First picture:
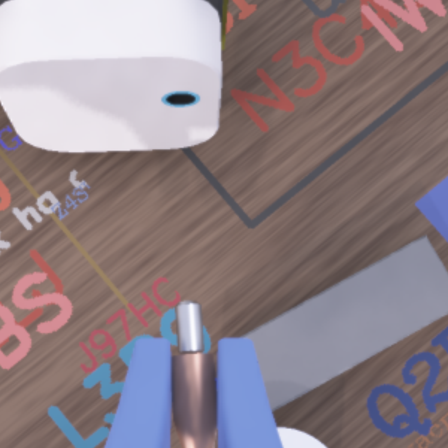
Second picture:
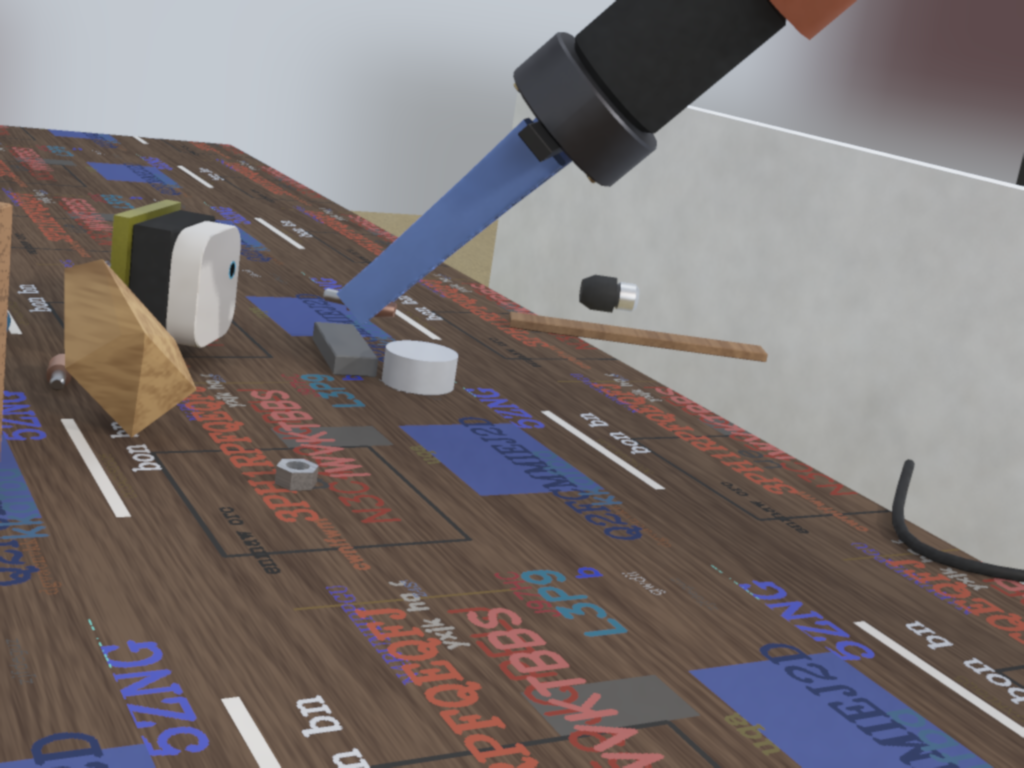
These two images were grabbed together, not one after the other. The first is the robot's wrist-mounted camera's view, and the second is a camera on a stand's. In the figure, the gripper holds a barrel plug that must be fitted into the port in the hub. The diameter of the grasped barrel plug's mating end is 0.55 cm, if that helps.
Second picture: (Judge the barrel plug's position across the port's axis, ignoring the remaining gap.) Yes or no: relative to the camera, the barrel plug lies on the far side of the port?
Yes
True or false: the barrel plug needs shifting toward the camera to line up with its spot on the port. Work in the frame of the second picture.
True
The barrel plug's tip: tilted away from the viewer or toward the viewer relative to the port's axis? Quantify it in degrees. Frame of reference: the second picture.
3° toward
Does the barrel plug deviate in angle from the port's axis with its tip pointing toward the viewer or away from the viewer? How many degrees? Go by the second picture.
3° toward
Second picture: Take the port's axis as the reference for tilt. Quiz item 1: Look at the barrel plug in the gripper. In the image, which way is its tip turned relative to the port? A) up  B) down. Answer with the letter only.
A
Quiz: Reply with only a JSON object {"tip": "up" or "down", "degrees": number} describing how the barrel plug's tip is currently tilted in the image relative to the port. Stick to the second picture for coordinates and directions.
{"tip": "up", "degrees": 2}
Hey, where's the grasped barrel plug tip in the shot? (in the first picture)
(187, 302)
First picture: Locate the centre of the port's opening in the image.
(180, 99)
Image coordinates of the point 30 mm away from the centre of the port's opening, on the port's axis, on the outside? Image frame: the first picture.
(185, 241)
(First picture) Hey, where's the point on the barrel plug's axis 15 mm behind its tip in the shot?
(192, 374)
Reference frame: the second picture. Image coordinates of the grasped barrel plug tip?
(324, 294)
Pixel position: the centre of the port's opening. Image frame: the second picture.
(232, 270)
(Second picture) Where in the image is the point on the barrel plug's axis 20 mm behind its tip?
(369, 304)
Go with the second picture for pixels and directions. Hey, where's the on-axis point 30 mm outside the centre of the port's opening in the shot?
(298, 282)
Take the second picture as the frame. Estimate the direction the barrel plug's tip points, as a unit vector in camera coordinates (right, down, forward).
[-0.97, -0.23, 0.07]
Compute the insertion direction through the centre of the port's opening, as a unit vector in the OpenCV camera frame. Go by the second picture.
[-0.98, -0.19, 0.12]
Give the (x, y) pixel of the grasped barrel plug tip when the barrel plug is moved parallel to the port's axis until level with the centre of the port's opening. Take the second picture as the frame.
(231, 276)
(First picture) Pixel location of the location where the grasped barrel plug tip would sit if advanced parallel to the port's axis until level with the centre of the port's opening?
(181, 105)
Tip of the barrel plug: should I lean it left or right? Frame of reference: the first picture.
Right.
